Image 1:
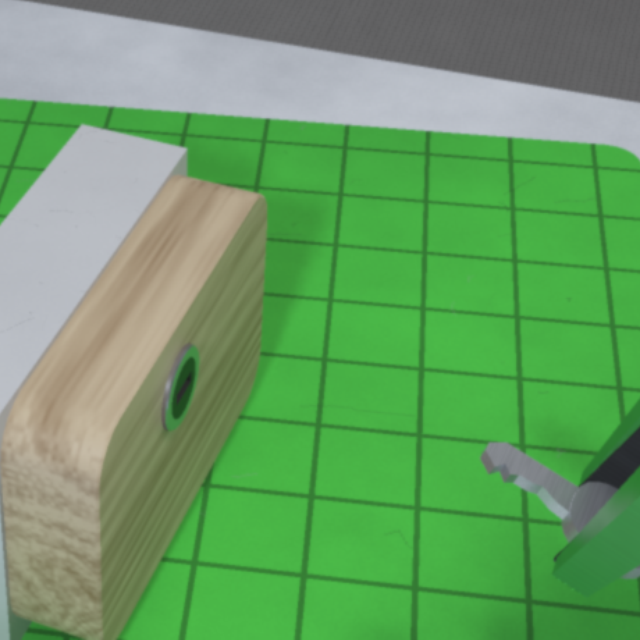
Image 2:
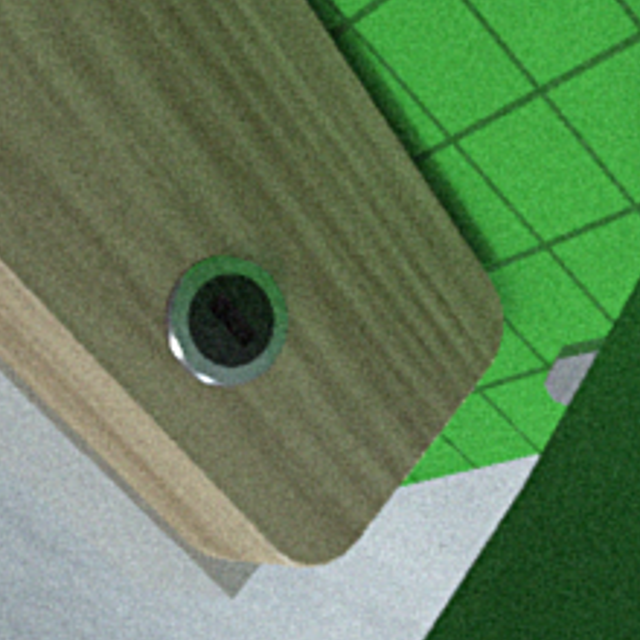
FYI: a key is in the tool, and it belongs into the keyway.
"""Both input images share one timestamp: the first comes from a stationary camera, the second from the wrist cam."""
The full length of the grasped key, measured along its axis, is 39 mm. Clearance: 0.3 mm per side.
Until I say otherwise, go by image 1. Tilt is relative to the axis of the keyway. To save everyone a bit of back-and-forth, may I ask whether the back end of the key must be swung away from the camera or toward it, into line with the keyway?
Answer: Toward
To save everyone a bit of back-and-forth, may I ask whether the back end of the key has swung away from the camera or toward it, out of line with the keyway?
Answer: Away
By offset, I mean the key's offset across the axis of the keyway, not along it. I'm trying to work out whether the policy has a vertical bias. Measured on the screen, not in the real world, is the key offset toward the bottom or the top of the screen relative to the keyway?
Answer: Top
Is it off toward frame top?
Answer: Yes
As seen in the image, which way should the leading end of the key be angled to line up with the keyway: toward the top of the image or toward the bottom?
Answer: bottom
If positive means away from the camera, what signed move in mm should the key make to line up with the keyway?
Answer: +10 mm
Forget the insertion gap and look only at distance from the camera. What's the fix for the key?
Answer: Move it away from the camera.
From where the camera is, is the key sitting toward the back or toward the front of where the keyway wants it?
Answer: front
